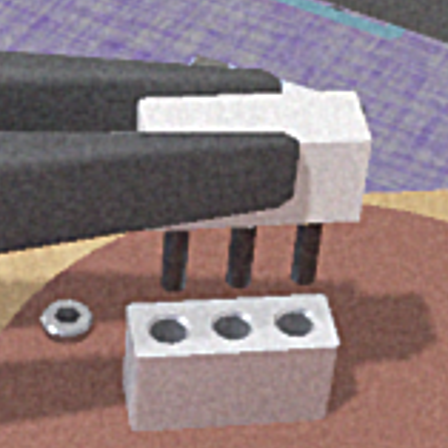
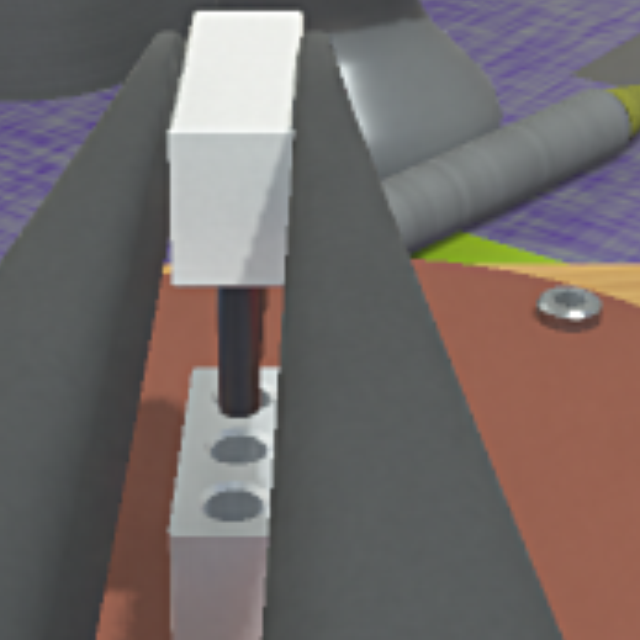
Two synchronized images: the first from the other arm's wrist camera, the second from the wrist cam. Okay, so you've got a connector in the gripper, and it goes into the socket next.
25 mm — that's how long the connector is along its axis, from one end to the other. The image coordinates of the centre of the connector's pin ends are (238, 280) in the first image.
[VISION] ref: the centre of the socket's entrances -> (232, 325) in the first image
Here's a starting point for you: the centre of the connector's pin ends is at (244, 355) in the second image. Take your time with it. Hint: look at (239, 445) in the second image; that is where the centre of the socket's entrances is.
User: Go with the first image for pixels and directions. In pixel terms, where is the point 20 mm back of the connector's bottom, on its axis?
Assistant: (251, 150)
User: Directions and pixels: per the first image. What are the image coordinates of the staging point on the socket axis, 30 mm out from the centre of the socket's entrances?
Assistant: (254, 134)
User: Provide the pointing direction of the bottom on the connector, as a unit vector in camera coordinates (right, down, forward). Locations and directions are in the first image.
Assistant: [-0.07, 0.71, 0.70]
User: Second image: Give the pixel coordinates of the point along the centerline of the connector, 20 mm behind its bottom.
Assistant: (241, 122)
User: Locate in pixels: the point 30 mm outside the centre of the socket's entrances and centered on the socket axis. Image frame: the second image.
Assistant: (234, 98)
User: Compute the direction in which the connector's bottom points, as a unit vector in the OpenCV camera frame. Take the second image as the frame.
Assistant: [0.00, 0.97, 0.25]
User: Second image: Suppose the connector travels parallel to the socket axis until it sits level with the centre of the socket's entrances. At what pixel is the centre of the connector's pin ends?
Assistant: (245, 445)
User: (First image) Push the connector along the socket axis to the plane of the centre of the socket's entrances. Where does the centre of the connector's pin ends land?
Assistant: (232, 328)
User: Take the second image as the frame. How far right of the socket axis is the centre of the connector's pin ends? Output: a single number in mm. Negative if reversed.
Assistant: 0.5
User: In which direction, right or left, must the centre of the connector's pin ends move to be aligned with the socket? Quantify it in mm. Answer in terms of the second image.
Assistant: Left, 0.5 mm
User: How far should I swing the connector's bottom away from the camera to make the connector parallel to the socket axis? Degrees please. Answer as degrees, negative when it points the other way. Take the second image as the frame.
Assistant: 0
